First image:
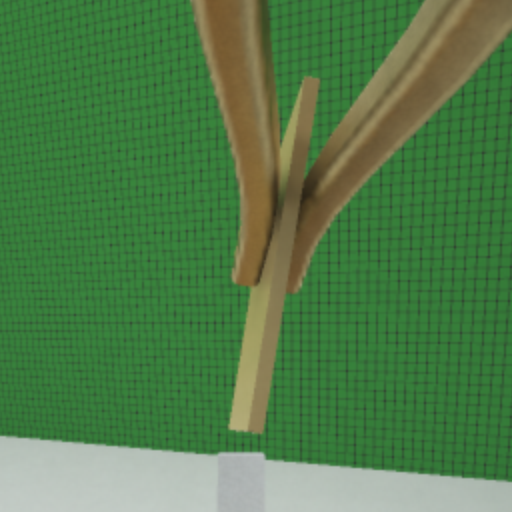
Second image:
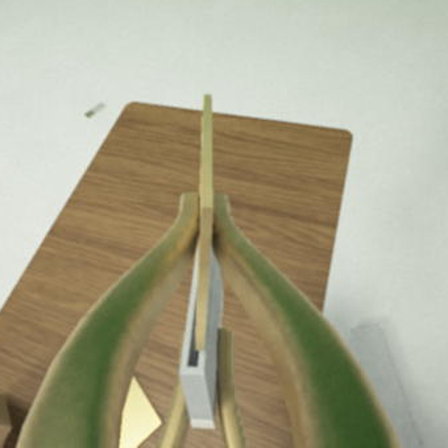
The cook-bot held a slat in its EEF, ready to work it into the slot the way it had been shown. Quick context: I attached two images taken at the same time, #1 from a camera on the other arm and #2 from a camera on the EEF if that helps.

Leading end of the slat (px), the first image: (242,431)
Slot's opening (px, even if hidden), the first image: (239,460)
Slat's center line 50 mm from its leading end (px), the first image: (277,216)
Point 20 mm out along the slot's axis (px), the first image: (239,373)
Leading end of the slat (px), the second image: (200,279)
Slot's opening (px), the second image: (200,297)
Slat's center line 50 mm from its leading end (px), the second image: (205,183)
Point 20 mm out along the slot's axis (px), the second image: (194,260)
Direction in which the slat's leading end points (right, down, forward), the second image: [-0.02, 0.82, 0.57]
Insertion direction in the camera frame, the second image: [0.13, 0.87, 0.48]
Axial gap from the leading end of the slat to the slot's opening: 7.0 mm
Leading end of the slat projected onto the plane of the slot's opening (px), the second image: (202,292)
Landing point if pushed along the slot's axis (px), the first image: (242,461)
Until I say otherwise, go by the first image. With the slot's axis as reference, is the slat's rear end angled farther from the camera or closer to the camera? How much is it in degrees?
Closer, 5 degrees
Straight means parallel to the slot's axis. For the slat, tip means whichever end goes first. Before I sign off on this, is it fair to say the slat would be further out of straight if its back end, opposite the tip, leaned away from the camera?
No
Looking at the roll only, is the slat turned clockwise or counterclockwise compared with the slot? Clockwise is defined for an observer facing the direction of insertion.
Counterclockwise
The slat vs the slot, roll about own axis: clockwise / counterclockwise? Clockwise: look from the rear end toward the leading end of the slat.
Counterclockwise
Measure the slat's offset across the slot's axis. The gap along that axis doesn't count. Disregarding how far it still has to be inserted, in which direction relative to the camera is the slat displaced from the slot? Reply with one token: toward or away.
away
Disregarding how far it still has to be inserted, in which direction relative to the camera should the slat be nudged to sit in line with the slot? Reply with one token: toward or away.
toward
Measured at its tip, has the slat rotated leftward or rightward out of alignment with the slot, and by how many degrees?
Leftward, 9°
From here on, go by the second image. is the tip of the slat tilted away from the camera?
yes
